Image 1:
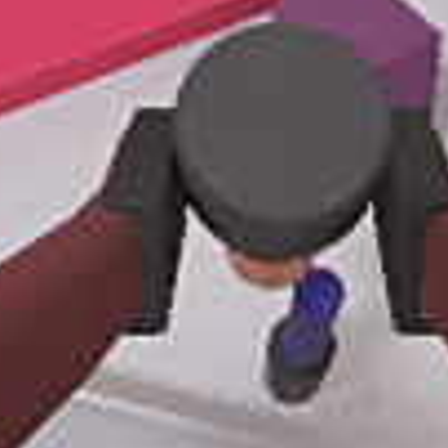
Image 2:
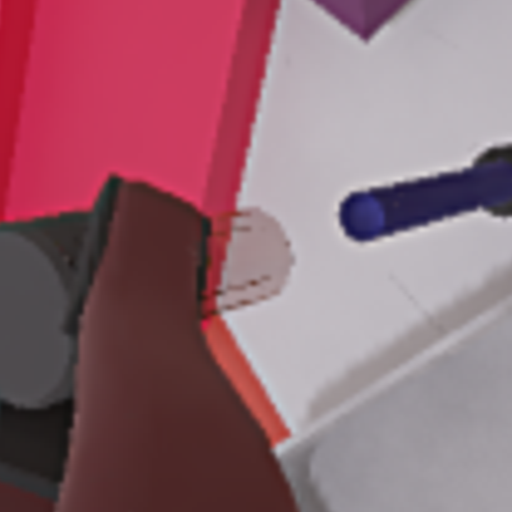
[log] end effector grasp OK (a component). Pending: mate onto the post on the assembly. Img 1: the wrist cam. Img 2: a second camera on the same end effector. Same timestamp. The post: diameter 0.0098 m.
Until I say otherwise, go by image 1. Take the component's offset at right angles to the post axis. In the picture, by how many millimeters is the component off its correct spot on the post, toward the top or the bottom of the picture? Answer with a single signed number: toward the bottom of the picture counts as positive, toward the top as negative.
-4 mm

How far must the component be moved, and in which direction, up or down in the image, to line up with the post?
4 mm down
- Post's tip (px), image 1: [319, 292]
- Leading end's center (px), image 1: [270, 241]
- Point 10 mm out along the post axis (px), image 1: [323, 281]
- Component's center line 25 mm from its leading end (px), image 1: [275, 198]
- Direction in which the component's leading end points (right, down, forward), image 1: [-0.04, 0.34, 0.94]
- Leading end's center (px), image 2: [253, 254]
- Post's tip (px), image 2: [360, 217]
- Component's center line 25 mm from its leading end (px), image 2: [162, 278]
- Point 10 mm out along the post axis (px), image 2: [332, 224]
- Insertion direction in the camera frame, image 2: [0.57, -0.12, 0.81]
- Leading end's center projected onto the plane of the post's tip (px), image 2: [318, 237]
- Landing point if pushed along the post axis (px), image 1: [268, 269]

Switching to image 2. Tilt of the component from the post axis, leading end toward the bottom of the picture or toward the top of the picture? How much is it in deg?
0.2° down
